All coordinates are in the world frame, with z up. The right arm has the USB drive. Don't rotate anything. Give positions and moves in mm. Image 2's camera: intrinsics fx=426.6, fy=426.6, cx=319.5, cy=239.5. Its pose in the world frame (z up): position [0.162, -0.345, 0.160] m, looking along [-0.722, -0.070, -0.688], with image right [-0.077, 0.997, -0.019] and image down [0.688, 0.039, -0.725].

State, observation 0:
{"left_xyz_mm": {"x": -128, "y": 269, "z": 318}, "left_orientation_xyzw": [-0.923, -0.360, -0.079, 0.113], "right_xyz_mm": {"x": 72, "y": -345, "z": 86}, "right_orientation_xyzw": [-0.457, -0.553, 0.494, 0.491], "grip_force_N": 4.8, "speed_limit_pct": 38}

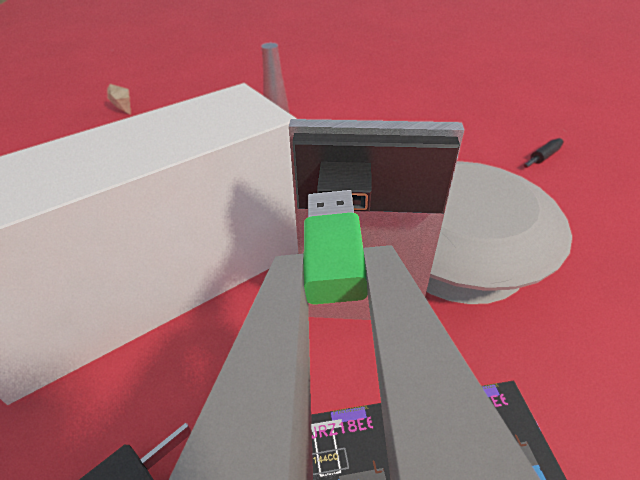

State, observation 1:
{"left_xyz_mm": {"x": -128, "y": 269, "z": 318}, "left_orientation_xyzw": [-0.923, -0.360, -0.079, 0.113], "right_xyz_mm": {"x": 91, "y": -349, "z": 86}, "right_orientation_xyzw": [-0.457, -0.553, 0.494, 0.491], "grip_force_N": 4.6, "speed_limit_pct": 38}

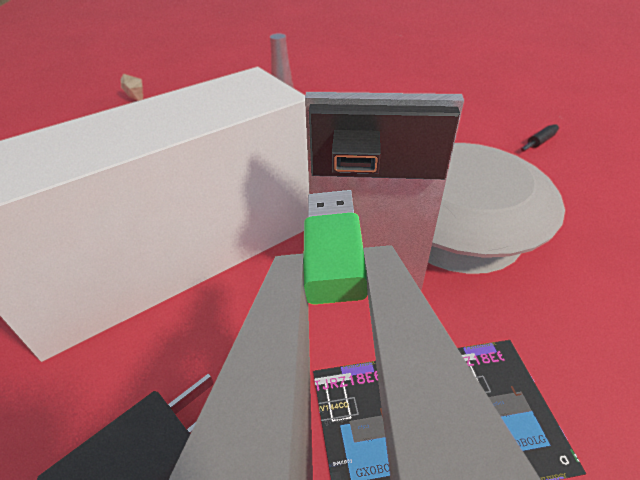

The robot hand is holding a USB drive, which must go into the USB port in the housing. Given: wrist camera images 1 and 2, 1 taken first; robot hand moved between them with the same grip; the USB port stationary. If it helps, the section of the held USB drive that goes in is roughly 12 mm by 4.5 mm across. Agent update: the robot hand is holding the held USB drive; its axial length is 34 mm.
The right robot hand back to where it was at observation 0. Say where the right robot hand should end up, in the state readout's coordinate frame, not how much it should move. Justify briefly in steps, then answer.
Now at {"x": 91, "y": -349, "z": 86}
Move by {"x": -19, "y": 4, "z": 0}
x: 91 - 19 = 72
y: -349 + 4 = -345
z: 86 + 0 = 86
Answer: {"x": 72, "y": -345, "z": 86}
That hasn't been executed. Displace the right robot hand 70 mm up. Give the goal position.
{"x": 91, "y": -349, "z": 156}
